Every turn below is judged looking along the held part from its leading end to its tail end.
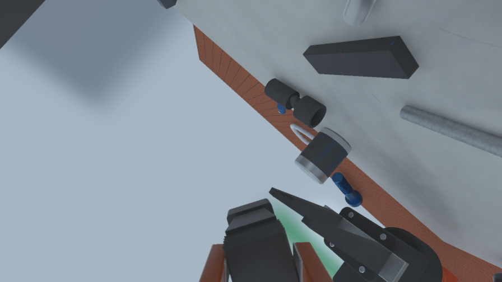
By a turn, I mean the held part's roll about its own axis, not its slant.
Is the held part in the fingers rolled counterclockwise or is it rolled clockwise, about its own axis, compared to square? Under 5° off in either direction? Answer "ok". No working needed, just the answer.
clockwise

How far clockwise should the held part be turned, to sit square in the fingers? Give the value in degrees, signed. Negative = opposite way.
-16

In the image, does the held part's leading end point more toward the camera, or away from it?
away
